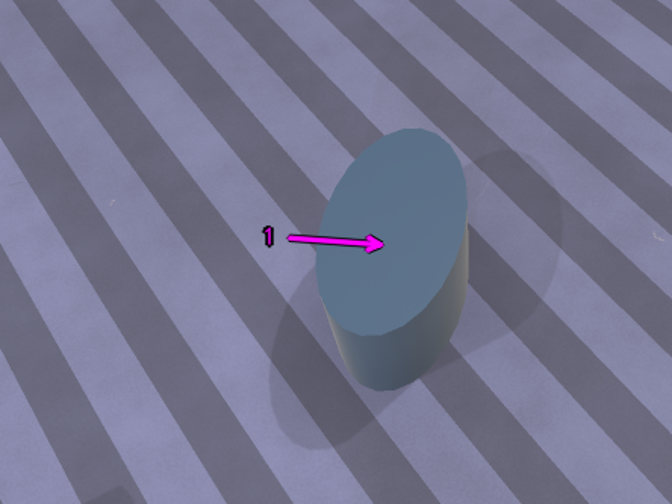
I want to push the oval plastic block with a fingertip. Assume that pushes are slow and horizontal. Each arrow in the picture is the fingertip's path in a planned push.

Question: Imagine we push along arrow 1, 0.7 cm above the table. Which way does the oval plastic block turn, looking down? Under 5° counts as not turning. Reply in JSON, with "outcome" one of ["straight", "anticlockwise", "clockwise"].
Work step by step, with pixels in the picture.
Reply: The push goes from (289, 238) to (380, 244).
In the picture, it goes mostly right.
The center of mass is at (398, 258). Projected to the push's height, it's at (401, 279).
The push's line passes above the center of mass.
Pushing right, above the center of mass, turns it clockwise.
Answer: {"outcome": "clockwise"}
